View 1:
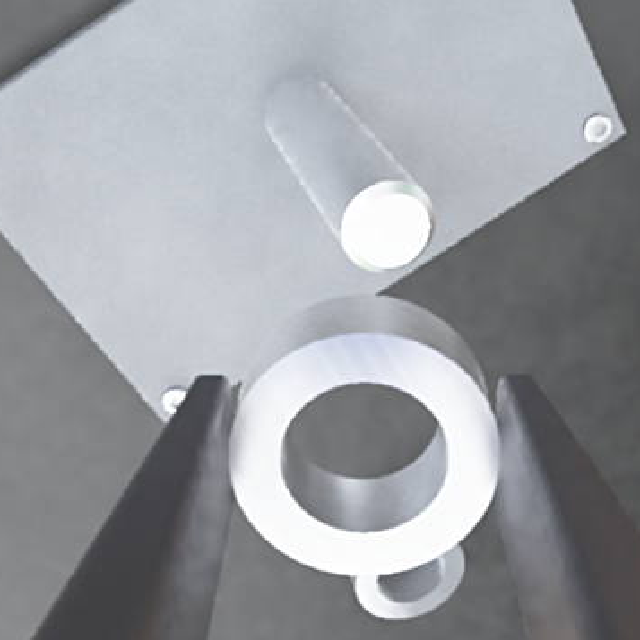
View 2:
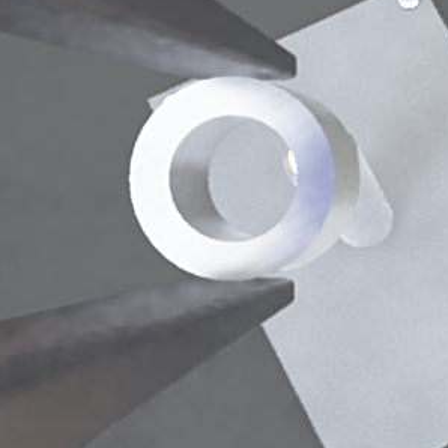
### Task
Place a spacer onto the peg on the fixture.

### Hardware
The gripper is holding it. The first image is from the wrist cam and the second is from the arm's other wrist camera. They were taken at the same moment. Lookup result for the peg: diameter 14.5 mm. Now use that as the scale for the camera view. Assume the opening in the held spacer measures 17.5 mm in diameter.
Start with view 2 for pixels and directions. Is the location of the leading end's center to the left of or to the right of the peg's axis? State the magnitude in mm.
2.3 mm right
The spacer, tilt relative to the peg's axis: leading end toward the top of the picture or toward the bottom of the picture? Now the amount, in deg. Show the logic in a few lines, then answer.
Leading end at [267, 178]
10 mm back along its center line: [238, 178]
If it were straight, that would be at [249, 159]
The difference has a component of 18.5 px toward the bottom of the picture
At about 7.02 px/mm, that's 18.5 / 7.02 = 2.6 mm
Its back end leans asin(2.6 / 10) = 15° that way, so its leading end points toward the top of the picture
Final answer: 15° up
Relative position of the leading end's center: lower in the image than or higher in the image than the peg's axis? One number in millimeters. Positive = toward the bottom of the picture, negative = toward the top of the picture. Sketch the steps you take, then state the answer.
Leading end at [267, 178], peg at [319, 154]
Gap along the axis ≈ 43.1 mm
Pushed straight on, it lands at [323, 237]
Its miss has a component of 83.3 px toward the bottom of the picture
Scale that way ≈ 4.98 px/mm
Offset = 83.3 / 4.98 = 16.7 mm
Final answer: +16.7
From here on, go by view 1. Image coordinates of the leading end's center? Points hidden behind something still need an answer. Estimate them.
[362, 410]
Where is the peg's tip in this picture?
[392, 231]
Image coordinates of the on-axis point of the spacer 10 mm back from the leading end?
[364, 451]
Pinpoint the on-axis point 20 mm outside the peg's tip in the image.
[437, 290]
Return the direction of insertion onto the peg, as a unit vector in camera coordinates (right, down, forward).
[-0.26, -0.50, 0.82]
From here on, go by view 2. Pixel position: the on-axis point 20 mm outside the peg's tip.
[297, 121]
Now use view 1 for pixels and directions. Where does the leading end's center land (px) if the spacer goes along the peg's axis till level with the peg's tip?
[280, 255]
